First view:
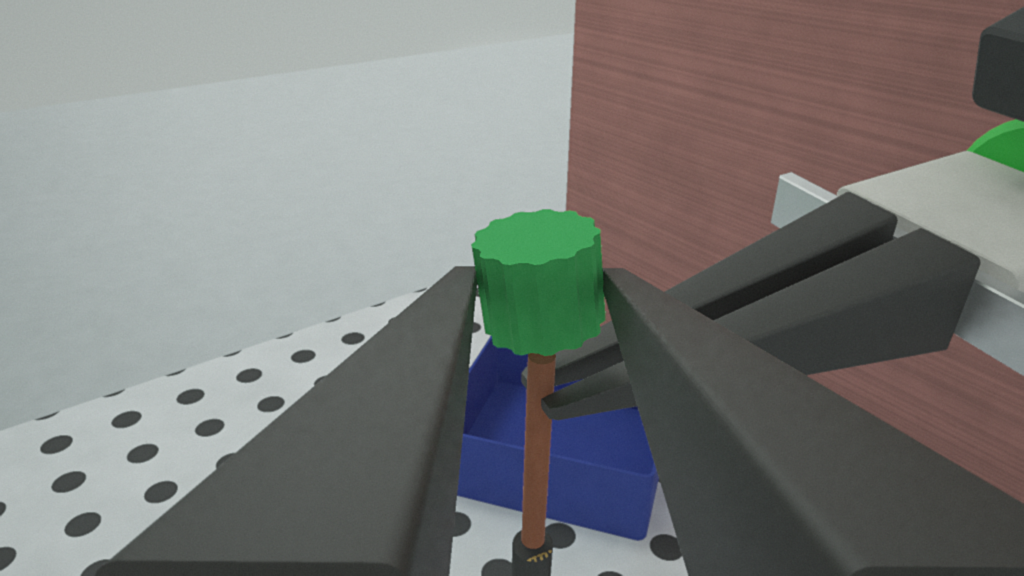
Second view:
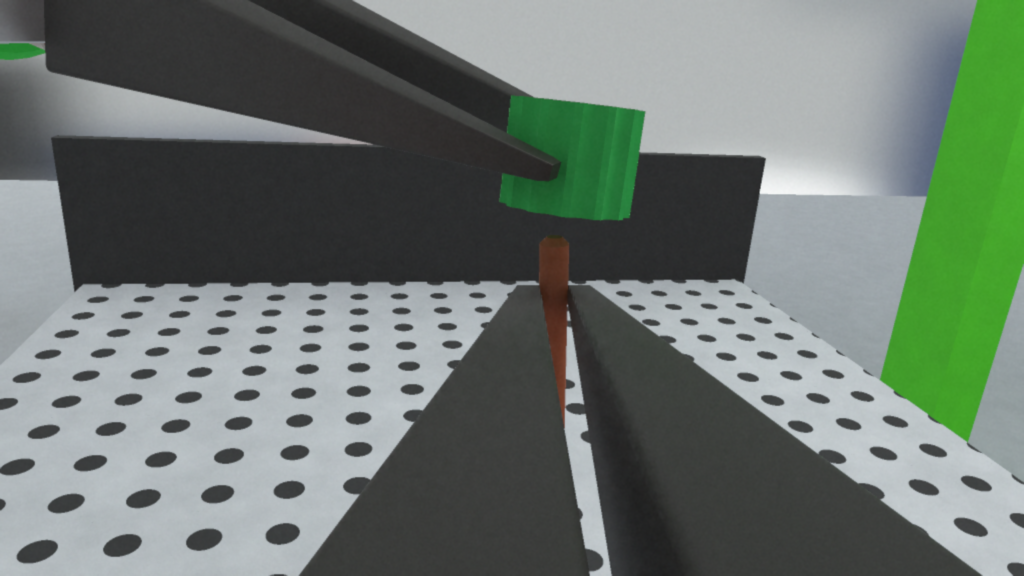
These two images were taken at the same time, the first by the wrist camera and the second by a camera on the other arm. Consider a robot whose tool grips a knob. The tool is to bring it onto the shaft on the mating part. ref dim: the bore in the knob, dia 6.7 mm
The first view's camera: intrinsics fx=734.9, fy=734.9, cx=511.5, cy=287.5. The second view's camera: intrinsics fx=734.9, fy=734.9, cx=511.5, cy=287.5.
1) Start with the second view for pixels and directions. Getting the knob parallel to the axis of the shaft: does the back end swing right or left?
Left
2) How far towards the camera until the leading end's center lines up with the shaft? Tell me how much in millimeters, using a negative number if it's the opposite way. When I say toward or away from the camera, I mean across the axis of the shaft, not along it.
-1.2
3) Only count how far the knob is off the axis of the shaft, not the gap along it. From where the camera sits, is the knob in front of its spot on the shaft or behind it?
in front
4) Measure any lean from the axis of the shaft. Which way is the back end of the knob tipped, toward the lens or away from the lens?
Away from the lens
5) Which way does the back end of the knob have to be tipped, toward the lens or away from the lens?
Toward the lens
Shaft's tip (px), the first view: [542, 350]
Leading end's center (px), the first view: [544, 321]
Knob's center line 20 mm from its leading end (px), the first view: [535, 241]
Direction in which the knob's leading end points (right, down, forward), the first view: [0.11, 0.87, 0.48]
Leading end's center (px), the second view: [564, 208]
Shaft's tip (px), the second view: [554, 236]
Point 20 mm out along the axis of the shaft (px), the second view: [556, 142]
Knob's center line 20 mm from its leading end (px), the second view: [576, 111]
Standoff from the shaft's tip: 6.5 mm
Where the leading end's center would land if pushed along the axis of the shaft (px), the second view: [563, 238]
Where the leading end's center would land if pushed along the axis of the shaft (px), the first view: [543, 344]
